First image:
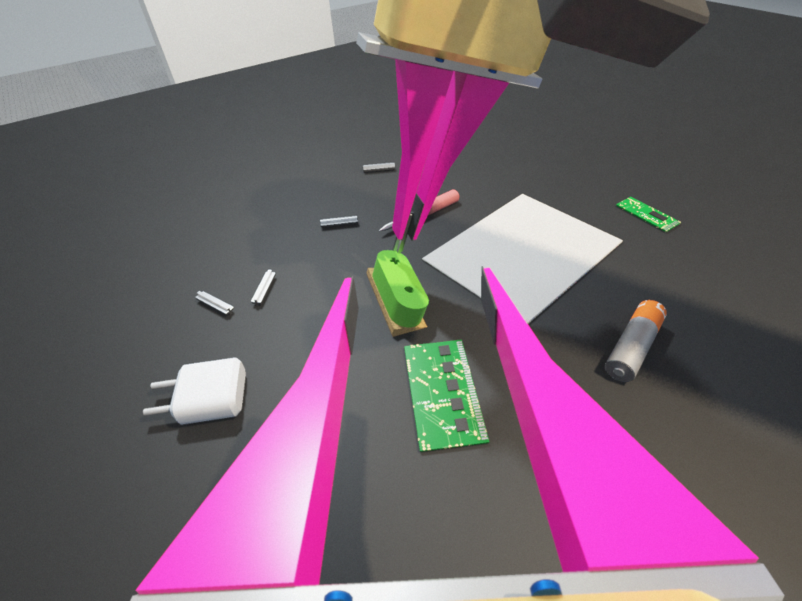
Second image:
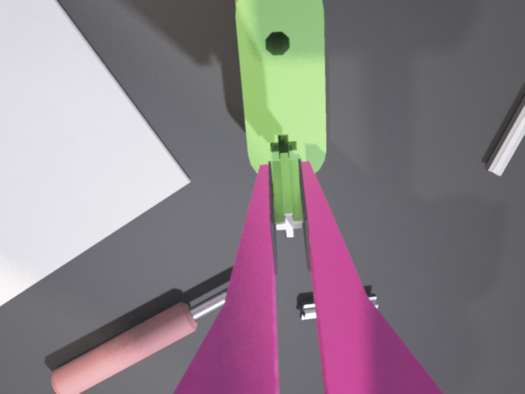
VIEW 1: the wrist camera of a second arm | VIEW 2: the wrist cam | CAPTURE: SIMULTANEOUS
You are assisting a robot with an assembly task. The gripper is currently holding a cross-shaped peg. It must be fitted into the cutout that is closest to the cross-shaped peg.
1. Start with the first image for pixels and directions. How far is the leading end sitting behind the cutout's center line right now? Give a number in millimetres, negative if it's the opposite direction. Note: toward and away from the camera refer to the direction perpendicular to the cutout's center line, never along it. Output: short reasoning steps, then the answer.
The first image: leading end at [397, 250], cutout at [395, 260]
The second image: leading end at [284, 163], cutout at [283, 146]
Let g be the gap along the axis, d the offset away from the first image's camera, and s the offset to the right in the first image
s ≈ -0.5 mm
In the first image it looks 7.9 mm out along the axis: 0.83 g + 0.56 d = 7.9
In the second image it looks 0.0 mm across the axis (right is positive): -0.48 d - 0.88 s = 0.0
Solving: g = 8.9 mm, d = 0.9 mm
=> +0.9
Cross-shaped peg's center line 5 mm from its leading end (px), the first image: [398, 245]
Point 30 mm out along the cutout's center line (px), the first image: [404, 228]
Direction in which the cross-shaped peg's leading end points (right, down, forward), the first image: [-0.25, 0.74, 0.62]
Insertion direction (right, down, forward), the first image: [-0.25, 0.74, 0.62]
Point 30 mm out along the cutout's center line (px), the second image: [287, 196]
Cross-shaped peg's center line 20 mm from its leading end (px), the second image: [287, 197]
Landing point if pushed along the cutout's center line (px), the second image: [283, 149]
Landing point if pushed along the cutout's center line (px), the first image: [394, 260]
